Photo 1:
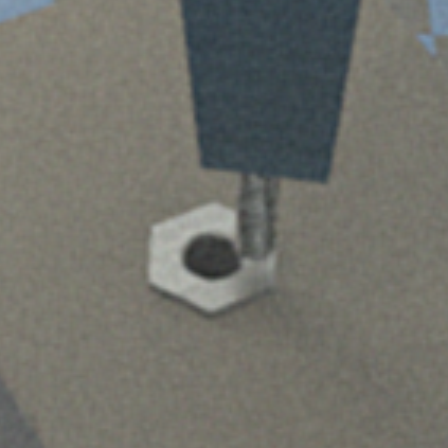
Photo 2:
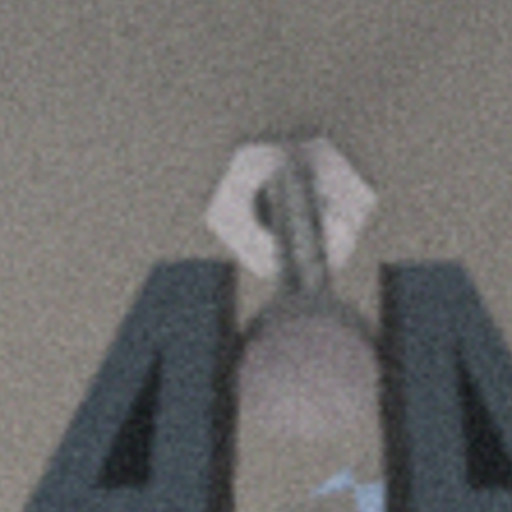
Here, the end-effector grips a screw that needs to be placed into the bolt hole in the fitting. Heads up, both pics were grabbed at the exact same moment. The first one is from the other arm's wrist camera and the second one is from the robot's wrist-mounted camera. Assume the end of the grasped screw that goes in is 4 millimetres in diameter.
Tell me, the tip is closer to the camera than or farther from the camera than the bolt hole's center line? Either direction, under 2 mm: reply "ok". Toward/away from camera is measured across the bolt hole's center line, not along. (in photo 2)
closer

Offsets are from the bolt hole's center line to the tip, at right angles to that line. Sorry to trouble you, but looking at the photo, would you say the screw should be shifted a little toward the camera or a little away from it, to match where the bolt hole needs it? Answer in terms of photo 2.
away

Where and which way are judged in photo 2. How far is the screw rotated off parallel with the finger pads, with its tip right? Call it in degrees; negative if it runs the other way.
-2

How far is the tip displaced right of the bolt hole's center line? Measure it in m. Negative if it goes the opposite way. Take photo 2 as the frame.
0.0005
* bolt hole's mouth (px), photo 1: [212, 255]
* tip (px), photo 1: [254, 245]
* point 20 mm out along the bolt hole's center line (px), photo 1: [216, 103]
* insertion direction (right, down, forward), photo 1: [-0.03, 0.63, 0.78]
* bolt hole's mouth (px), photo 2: [290, 207]
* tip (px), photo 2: [295, 181]
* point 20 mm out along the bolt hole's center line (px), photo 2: [300, 373]
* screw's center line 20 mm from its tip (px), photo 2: [306, 348]
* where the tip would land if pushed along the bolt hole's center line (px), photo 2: [294, 162]
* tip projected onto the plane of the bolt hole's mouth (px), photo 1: [254, 263]
